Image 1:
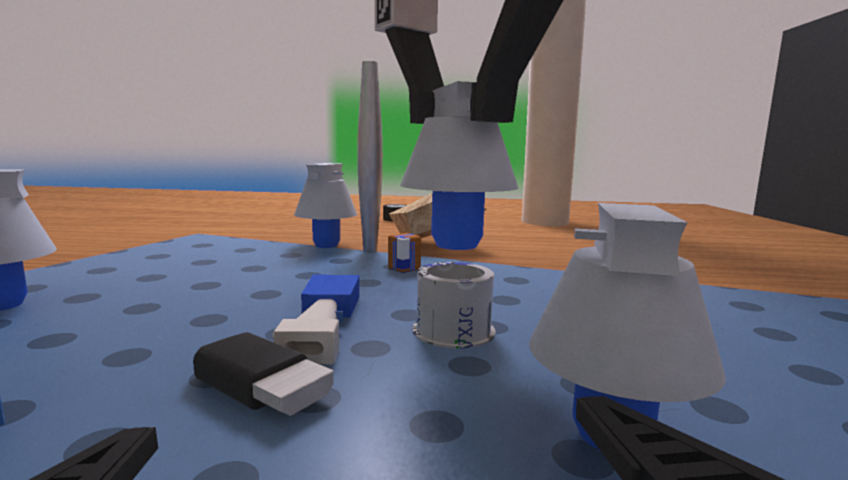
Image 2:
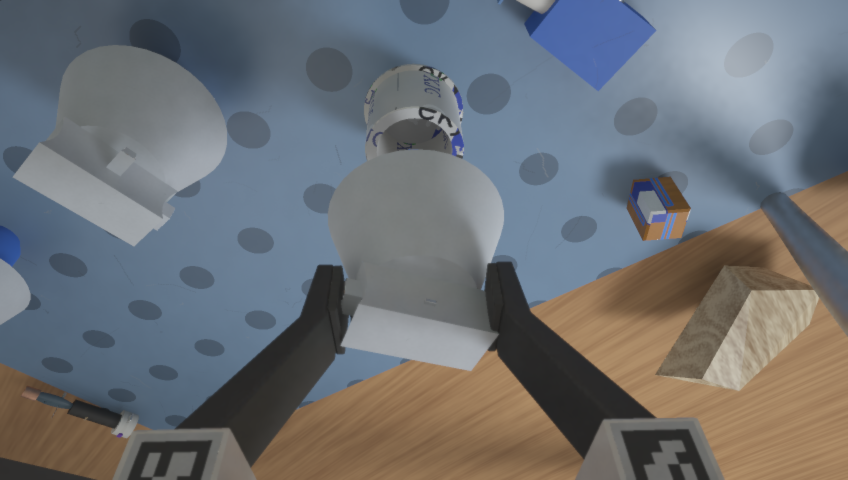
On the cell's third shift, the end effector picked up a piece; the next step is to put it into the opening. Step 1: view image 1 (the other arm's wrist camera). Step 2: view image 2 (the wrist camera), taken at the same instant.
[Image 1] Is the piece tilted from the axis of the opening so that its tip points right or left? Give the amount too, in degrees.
0°
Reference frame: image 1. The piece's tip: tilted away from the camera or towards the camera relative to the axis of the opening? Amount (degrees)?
0°
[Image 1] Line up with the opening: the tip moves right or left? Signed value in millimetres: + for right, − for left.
-0.1
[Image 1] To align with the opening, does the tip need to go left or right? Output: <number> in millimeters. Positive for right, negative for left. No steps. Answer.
-0.1
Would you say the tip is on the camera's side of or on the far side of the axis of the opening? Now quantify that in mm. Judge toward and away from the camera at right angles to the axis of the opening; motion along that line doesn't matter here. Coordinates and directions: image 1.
0.0 mm
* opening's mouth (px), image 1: (455, 271)
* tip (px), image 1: (456, 245)
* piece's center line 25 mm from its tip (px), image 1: (458, 190)
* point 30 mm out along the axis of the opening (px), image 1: (458, 206)
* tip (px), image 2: (414, 172)
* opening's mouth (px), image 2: (414, 152)
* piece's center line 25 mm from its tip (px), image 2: (416, 220)
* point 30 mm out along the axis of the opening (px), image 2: (415, 205)
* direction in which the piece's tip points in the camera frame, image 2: [-0.03, -0.68, 0.74]
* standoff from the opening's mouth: 12.0 mm
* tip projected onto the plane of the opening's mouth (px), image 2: (414, 152)
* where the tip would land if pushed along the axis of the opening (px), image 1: (455, 271)
